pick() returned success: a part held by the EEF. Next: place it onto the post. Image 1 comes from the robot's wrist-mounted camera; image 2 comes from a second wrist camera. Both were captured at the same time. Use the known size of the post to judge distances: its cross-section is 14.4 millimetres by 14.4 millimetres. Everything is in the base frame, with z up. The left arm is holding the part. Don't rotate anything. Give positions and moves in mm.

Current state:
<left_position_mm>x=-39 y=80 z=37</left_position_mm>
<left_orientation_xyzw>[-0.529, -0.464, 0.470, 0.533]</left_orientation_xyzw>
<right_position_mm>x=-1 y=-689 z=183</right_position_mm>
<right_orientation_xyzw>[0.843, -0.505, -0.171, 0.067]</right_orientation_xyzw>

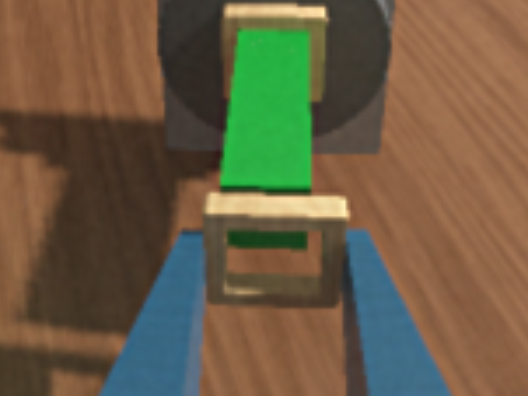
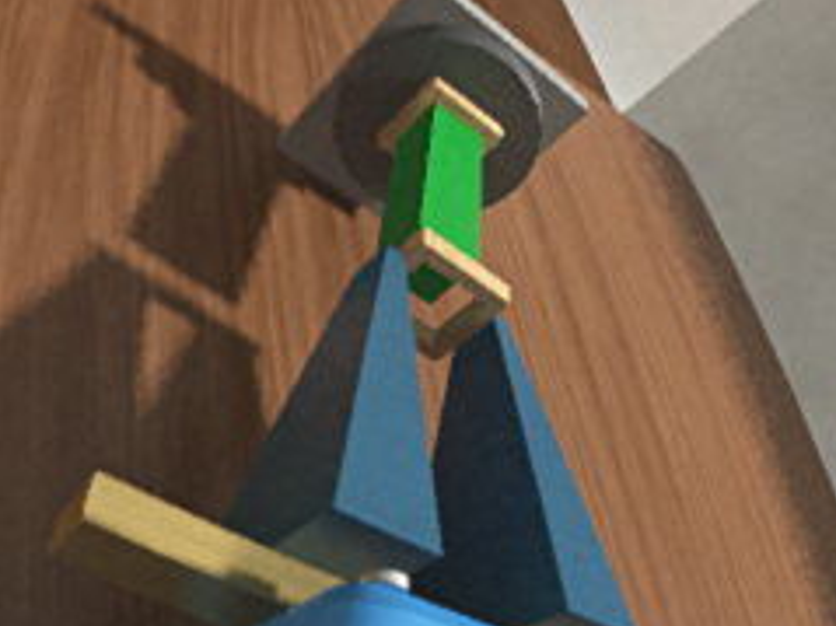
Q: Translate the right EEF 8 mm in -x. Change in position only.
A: x=-8 y=0 z=0
